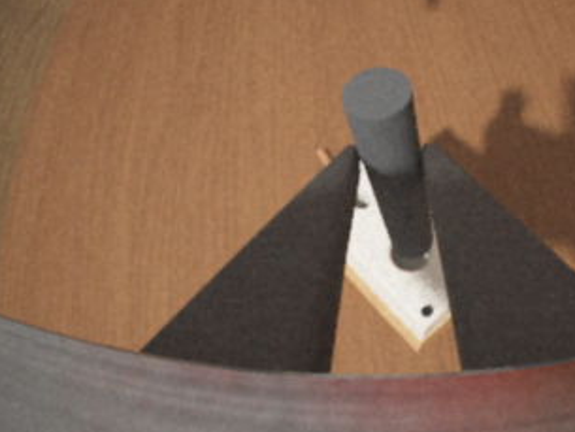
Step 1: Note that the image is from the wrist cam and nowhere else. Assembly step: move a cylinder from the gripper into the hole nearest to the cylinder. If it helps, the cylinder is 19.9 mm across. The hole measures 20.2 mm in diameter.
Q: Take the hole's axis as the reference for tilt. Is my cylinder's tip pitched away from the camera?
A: No.

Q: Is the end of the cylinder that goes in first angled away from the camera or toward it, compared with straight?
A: toward

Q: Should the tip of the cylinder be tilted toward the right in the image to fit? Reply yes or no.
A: no

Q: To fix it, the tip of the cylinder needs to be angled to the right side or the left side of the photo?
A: It needs to be angled to the left side.
